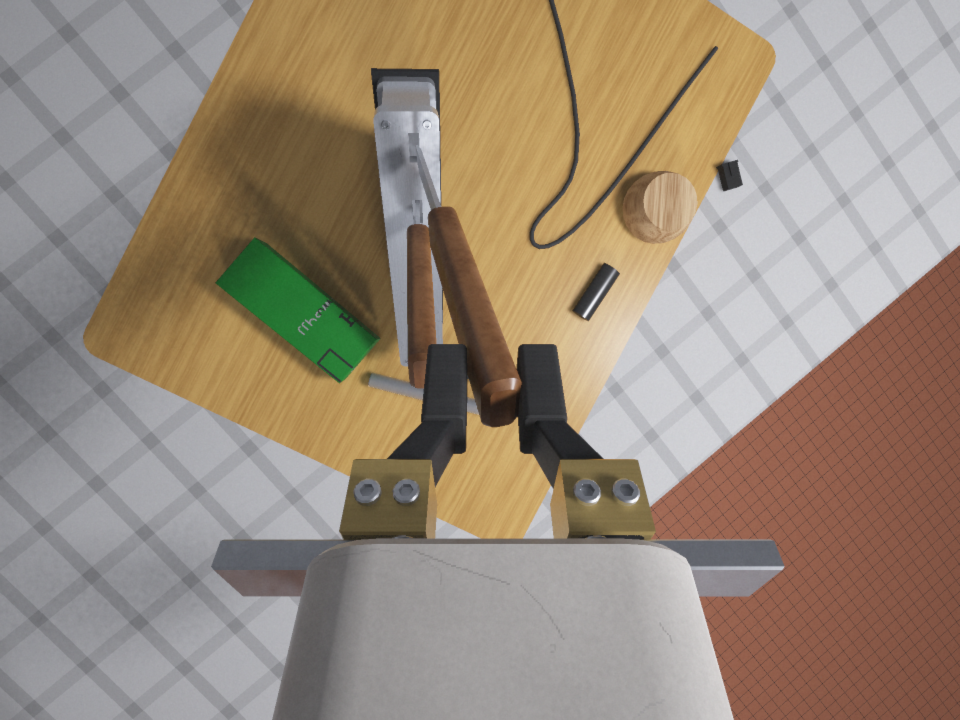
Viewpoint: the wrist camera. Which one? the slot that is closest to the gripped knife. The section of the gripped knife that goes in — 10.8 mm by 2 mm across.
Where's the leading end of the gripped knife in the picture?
(417, 153)
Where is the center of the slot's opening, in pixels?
(414, 148)
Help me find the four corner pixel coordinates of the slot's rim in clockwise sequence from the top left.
(407, 133), (419, 133), (420, 162), (409, 162)
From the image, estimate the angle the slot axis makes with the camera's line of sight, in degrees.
24°
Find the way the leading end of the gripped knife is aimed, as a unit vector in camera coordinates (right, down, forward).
[-0.23, -0.72, 0.66]
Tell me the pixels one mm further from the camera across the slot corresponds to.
2.1
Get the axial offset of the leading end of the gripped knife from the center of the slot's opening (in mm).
7 mm
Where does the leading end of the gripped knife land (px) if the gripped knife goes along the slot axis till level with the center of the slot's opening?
(417, 147)
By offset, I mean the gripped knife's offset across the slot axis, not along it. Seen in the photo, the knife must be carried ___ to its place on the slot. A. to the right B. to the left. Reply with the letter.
B
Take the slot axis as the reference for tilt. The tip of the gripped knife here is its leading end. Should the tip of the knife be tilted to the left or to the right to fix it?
The tip should be tilted to the right.
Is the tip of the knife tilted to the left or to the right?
The tip is tilted to the left.
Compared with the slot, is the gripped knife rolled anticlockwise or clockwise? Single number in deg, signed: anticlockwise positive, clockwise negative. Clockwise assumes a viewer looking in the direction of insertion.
3
